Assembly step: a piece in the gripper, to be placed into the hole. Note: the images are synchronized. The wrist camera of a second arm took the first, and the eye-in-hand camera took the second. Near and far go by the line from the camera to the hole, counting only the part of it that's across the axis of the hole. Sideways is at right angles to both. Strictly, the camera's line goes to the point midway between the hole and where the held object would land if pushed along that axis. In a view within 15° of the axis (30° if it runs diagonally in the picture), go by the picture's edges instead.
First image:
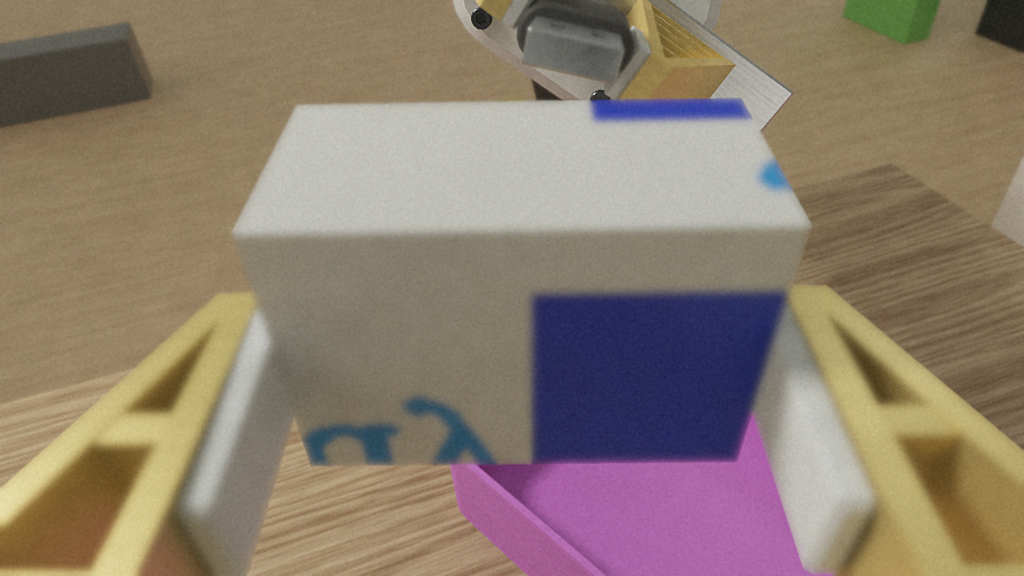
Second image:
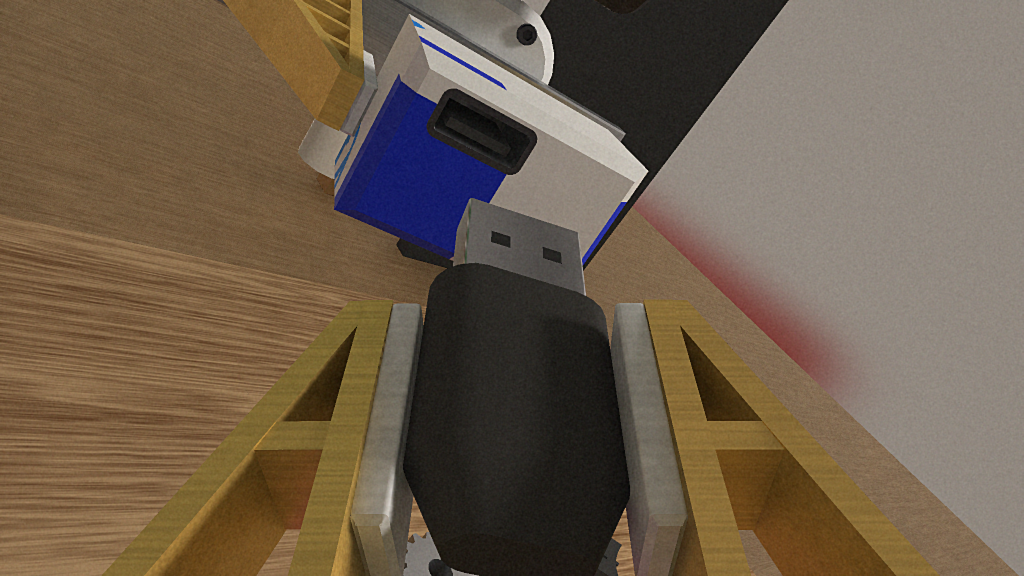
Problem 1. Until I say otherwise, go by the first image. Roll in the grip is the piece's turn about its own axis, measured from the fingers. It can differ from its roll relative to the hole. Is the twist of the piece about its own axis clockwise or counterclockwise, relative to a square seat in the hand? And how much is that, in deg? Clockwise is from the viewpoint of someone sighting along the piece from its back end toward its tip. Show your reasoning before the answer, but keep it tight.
Across its tip, its midline runs from [524, 45] to [619, 67]
Square in the fingers, that would run from [531, 28] to [611, 84]
So it's rolled about 21° clockwise
=> 21° clockwise
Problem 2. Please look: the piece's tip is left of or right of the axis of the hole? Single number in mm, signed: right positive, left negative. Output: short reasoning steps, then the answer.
Tip at [572, 56], hole at [590, 152]
Gap along the axis ≈ 26.3 mm
Pushed straight in, it lands at [589, 167]
Its miss has a component of 2.9 px left
Scale that way ≈ 10.7 px/mm
Offset = 2.9 / 10.7 = 0.3 mm
=> -0.3
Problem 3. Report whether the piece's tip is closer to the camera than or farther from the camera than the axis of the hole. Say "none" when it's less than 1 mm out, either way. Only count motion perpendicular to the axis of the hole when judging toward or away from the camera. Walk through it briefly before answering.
The first image: tip at [572, 56], hole at [590, 152]
The second image: tip at [518, 230], hole at [483, 133]
Let g be the gap along the axis, d the offset away from the first image's camera, and s the offset to the right in the first image
s ≈ -0.3 mm
In the first image it looks 11.9 mm out along the axis: 0.51 g - 0.86 d = 11.9
In the second image it looks 10.4 mm out along the axis: 0.36 g + 0.35 d - 0.86 s = 10.4
Solving: g = 26.4 mm, d = 1.8 mm
=> Farther
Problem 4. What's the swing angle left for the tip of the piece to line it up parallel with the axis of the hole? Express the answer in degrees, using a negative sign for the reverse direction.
-3
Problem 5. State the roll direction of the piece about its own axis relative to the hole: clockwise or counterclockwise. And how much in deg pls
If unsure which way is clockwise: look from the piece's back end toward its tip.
12° counterclockwise
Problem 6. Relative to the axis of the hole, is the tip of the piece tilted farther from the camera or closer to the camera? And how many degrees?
14° closer
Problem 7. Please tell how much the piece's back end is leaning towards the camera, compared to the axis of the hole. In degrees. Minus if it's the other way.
-14
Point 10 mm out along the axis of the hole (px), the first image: [582, 103]
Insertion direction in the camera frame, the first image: [0.00, 0.65, -0.76]
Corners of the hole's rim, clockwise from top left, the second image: [451, 93], [532, 138], [512, 169], [432, 128]
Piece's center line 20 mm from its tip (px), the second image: [518, 372]
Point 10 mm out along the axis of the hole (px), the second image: [497, 160]
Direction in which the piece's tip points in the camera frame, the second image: [0.01, -0.64, 0.77]
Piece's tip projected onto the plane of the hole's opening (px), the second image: [476, 143]
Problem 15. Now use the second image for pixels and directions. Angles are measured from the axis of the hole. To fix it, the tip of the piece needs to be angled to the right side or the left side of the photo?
It needs to be angled to the left side.
